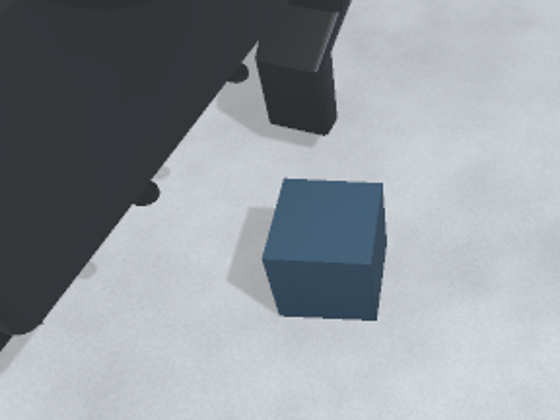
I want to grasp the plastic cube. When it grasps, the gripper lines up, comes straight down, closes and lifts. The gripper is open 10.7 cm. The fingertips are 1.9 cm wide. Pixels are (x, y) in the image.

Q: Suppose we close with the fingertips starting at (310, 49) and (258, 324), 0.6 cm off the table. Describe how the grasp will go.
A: A finger catches its edge, and pushes it aside.
